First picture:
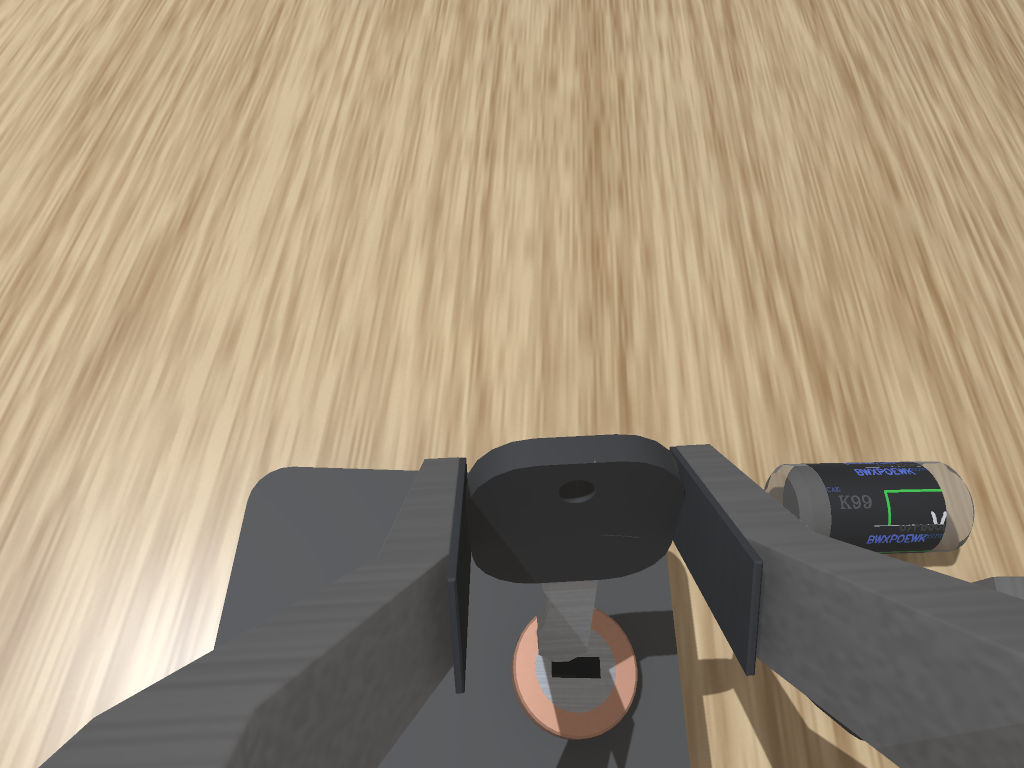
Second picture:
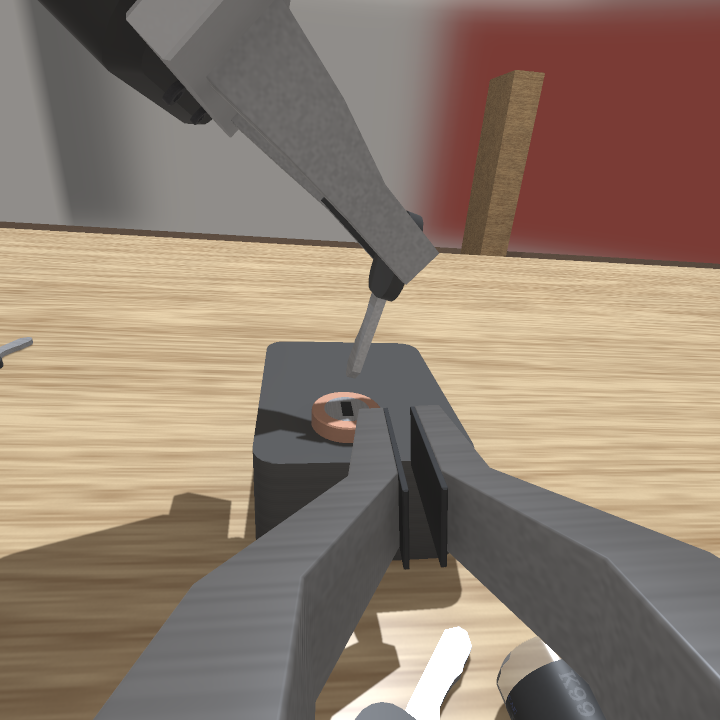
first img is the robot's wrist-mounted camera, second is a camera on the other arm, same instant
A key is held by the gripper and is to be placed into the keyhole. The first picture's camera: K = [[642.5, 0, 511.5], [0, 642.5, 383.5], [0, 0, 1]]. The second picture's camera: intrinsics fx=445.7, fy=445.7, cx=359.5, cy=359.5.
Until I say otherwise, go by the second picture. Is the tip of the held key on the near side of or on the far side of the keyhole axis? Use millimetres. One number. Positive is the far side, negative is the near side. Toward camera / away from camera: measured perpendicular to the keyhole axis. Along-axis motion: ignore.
3.8
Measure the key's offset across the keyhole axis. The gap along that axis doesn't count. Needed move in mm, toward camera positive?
3.8 mm
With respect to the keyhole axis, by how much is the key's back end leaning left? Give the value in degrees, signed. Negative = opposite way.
-14.4
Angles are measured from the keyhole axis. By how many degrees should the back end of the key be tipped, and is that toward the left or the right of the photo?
14.4°, toward the left.
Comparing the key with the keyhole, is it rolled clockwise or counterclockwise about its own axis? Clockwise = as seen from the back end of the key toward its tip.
counterclockwise
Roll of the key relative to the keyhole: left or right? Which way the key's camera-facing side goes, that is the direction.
right
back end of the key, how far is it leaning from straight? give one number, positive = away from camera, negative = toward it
+7.1°
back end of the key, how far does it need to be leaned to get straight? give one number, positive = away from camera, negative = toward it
-7.1°
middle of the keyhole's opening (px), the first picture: (575, 667)
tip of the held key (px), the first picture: (560, 653)
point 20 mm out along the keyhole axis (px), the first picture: (597, 649)
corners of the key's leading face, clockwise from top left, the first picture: (552, 645), (567, 644), (569, 661), (554, 662)
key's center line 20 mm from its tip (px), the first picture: (565, 589)
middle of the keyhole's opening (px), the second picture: (346, 408)
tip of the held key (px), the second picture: (350, 376)
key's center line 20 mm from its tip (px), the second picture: (372, 313)
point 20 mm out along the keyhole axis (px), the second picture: (351, 347)
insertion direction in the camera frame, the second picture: [-0.07, 0.90, 0.43]
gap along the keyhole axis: 9.0 mm
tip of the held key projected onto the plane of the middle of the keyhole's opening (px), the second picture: (348, 402)
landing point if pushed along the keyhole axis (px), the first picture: (553, 661)
